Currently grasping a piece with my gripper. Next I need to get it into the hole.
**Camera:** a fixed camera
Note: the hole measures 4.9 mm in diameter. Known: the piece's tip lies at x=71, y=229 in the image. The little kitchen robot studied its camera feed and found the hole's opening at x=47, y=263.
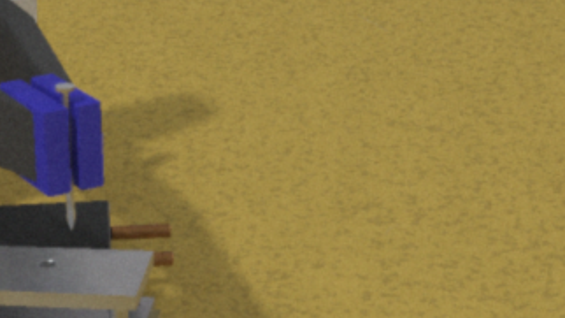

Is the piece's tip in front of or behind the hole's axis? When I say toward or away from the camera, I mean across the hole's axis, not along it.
Behind
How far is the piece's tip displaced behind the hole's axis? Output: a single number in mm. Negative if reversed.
2.3
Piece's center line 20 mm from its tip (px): x=68, y=156
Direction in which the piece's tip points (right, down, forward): [0.07, 0.93, 0.37]
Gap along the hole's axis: 8.2 mm
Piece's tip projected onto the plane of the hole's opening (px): x=72, y=259
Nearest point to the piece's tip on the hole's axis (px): x=45, y=234
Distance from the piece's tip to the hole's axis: 7.0 mm
